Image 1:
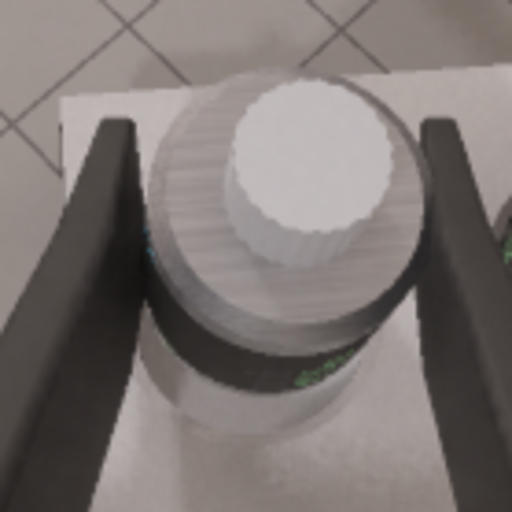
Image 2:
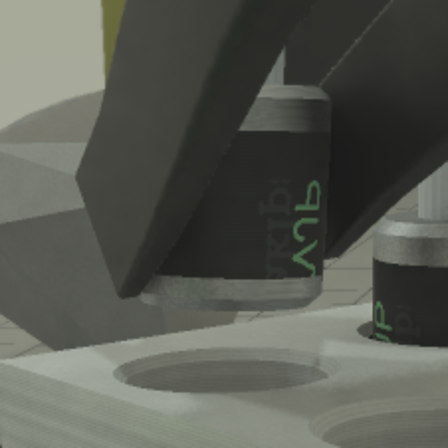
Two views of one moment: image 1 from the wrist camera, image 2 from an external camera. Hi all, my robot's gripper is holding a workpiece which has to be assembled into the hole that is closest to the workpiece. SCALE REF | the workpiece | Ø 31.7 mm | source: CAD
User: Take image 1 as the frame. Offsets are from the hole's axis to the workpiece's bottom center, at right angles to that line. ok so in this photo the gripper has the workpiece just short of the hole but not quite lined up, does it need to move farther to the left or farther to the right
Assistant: farther to the left
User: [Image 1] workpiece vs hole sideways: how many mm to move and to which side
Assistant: 1.0 mm, left
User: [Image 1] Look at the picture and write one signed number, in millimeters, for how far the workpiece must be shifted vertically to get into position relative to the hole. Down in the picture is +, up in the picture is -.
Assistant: +1.6 mm
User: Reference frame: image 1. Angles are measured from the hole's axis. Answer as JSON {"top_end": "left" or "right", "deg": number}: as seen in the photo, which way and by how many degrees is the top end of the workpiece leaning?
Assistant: {"top_end": "right", "deg": 4.7}
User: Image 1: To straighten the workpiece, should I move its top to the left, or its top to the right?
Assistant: Top to the left
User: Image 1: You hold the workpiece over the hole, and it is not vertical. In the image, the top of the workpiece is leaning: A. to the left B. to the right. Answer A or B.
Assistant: B
